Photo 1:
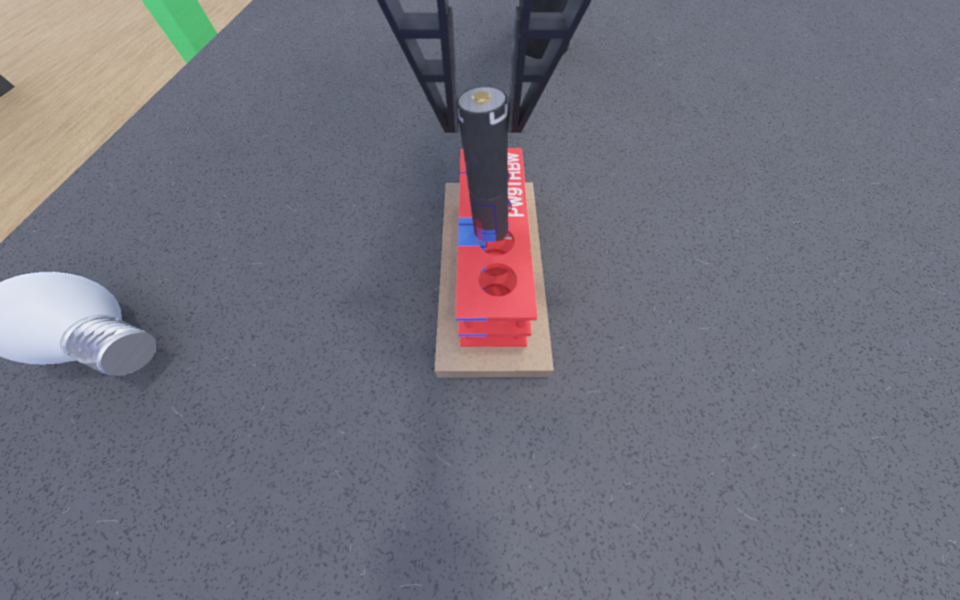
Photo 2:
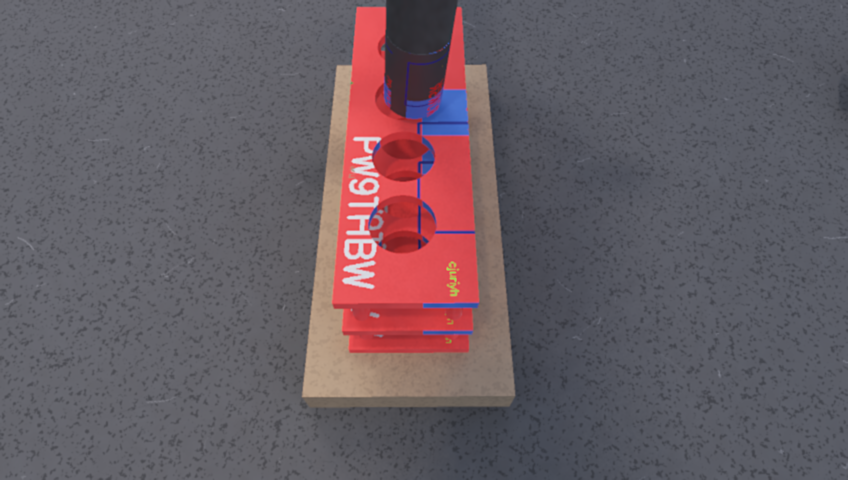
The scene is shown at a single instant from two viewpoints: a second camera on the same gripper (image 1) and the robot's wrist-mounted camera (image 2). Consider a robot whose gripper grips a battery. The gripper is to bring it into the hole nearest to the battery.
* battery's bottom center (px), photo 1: [491, 229]
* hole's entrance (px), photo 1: [496, 240]
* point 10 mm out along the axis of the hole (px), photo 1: [497, 228]
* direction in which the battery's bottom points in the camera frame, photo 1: [0.08, 0.53, 0.84]
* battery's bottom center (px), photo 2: [412, 96]
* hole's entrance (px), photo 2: [404, 97]
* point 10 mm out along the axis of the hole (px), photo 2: [403, 74]
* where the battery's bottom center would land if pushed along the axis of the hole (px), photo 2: [413, 106]
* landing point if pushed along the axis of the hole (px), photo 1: [490, 235]

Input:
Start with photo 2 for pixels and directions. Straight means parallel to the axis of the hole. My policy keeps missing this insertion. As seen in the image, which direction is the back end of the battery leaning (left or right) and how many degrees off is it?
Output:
Right, 4 degrees

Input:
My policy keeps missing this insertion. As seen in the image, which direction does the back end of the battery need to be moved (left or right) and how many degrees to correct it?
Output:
Left, 4 degrees

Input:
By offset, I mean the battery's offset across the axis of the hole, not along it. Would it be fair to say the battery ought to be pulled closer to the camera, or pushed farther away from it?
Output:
pushed

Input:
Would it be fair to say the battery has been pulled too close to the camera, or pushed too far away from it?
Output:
pulled

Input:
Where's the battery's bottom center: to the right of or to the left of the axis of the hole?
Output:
right

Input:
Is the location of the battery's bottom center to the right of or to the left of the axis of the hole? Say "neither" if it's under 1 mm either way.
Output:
right

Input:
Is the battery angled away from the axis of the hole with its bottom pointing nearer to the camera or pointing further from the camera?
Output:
further

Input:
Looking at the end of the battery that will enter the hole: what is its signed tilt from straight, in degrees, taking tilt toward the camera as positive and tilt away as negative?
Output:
-5°
